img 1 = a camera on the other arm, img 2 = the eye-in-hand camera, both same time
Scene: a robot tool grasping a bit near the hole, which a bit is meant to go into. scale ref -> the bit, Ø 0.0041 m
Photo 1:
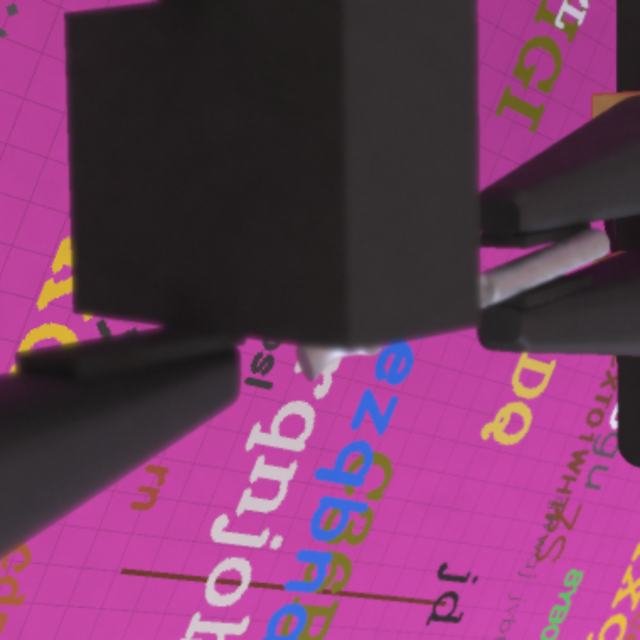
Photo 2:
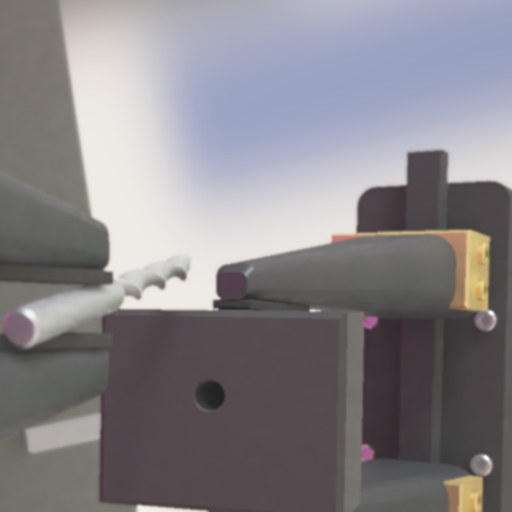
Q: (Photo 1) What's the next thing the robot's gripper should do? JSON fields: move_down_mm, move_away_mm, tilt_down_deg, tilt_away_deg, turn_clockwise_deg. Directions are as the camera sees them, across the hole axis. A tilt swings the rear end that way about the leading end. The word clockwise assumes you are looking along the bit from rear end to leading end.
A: {"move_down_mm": -18.4, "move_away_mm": -7.1, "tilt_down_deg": 8, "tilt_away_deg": 1, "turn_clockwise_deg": 0}
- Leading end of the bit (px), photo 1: (304, 363)
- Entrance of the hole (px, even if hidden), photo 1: (325, 182)
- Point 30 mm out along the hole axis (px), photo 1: (499, 171)
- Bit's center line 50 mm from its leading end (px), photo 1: (565, 255)
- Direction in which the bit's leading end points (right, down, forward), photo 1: [-0.70, 0.21, -0.68]
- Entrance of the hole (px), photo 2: (209, 395)
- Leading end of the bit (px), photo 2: (184, 266)
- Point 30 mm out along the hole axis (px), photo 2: (145, 412)
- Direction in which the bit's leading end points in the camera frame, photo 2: [0.35, -0.16, 0.92]
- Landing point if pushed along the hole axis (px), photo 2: (185, 266)
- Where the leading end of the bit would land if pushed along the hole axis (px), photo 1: (300, 364)
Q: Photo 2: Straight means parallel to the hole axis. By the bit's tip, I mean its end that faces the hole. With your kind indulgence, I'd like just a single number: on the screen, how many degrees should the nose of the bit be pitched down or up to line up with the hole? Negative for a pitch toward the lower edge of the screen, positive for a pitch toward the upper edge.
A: -8.5°
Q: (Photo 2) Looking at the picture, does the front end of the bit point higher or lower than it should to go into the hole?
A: higher
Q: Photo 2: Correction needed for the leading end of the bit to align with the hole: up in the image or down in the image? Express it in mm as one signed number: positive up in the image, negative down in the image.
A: -19.5
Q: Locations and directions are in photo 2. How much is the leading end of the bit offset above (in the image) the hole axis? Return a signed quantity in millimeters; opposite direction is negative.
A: 19.5
